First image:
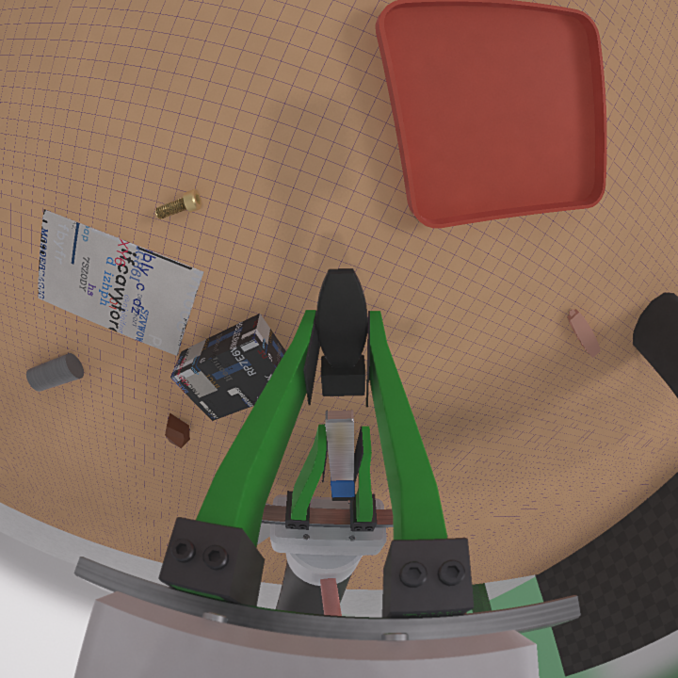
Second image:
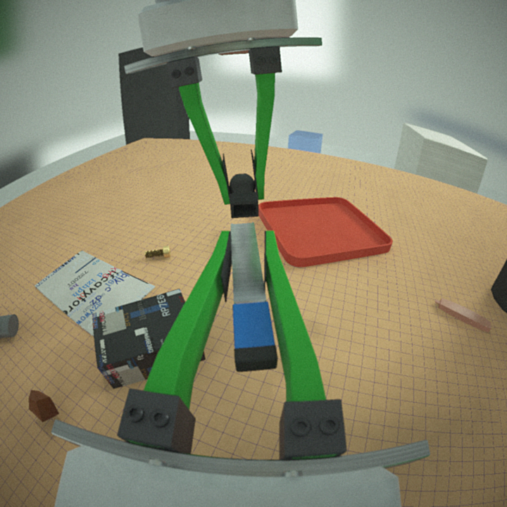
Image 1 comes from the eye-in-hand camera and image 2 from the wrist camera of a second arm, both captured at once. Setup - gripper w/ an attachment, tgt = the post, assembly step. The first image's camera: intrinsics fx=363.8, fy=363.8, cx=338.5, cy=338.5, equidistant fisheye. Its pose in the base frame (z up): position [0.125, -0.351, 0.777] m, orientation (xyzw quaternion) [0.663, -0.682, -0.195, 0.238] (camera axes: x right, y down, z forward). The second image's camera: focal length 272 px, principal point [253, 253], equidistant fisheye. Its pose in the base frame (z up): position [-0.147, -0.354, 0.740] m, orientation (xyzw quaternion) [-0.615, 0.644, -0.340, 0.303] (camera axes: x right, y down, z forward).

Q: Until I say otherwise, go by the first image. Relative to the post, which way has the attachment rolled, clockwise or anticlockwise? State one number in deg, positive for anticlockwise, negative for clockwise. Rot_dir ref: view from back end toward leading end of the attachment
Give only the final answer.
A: 0
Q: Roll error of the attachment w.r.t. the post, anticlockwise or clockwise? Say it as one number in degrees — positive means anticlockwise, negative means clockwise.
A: 0
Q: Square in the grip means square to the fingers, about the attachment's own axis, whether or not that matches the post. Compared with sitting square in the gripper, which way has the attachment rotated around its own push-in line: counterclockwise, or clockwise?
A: It has rotated counterclockwise, by 5 degrees.
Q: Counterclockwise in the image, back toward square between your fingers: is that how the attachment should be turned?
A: No
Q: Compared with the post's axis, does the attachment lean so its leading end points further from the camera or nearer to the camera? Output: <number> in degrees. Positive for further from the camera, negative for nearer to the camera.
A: 0
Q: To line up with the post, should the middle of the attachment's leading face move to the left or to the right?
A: left
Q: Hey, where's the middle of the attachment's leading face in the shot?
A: [343, 386]
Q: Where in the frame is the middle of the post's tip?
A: [339, 414]
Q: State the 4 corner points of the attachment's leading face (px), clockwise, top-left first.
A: [322, 377], [363, 376], [365, 396], [322, 397]
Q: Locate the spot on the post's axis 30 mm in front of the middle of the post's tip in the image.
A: [337, 371]
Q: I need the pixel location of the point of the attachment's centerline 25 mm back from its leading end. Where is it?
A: [342, 343]
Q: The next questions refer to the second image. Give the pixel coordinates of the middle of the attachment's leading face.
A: [244, 210]
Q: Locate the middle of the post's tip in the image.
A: [242, 227]
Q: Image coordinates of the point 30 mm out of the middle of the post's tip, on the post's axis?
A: [240, 203]
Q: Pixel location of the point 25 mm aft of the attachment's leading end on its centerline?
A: [242, 192]
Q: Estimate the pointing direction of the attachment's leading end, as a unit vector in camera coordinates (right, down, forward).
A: [0.08, 0.64, -0.77]
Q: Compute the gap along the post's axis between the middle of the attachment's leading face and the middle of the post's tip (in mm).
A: 20.3
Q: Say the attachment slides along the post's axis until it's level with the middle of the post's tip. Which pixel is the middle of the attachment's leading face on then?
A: [246, 227]
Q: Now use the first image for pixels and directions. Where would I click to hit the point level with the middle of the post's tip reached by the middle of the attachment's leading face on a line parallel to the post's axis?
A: [344, 414]
